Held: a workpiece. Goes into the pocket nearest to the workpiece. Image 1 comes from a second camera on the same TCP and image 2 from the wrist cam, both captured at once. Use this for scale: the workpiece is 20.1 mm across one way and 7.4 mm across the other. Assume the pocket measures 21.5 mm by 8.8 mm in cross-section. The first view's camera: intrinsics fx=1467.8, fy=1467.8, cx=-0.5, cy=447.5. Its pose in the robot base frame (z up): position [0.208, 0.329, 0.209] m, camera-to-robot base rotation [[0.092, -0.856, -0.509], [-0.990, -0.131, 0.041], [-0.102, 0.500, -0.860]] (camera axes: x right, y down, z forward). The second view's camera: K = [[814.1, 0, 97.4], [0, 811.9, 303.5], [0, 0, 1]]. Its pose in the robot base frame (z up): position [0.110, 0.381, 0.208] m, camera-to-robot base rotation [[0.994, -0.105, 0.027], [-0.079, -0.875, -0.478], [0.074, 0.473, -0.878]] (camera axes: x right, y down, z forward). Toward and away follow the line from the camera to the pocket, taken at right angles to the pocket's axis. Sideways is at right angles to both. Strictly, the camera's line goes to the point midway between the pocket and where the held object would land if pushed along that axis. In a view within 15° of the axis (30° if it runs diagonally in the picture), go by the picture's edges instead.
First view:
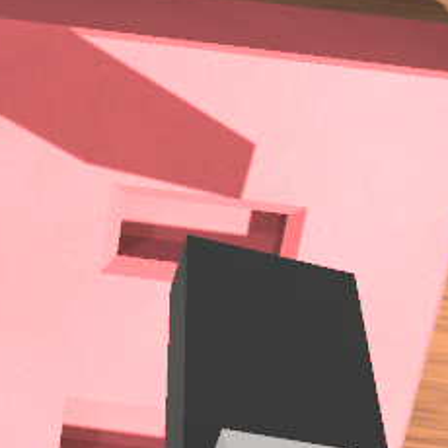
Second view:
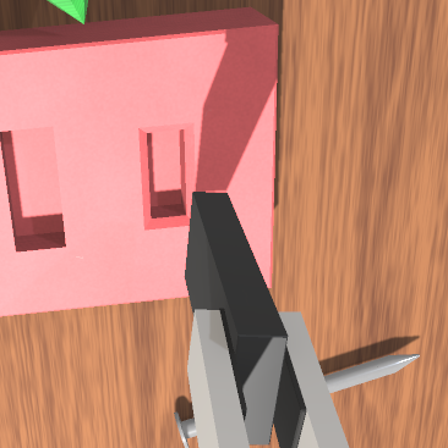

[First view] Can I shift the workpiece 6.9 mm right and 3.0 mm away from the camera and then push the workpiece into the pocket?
Not yet. That move goes the wrong way. Tilt the workpiece's back end 4 deg toward the camera, pivoting on its tip. Twist it 7 deg counterclockwise, as seen from its back end. Shift the workpiece 6.9 mm left and 3.0 mm away from the camera. Then slide it straight in.
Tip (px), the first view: (261, 280)
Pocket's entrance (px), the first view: (201, 240)
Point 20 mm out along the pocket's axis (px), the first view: (204, 303)
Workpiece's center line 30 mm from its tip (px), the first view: (271, 417)
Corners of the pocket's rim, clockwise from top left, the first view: (125, 199), (289, 219), (276, 281), (116, 261)
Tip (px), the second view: (205, 235)
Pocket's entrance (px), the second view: (168, 178)
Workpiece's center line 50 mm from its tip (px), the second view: (243, 358)
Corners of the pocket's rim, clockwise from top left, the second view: (147, 135), (185, 131), (188, 218), (152, 221)
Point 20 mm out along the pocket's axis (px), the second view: (182, 209)
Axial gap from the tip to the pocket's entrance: 21.5 mm
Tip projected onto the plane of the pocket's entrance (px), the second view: (188, 199)
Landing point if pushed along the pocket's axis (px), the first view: (252, 214)
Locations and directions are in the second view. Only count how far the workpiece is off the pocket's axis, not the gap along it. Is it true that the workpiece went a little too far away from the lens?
Yes
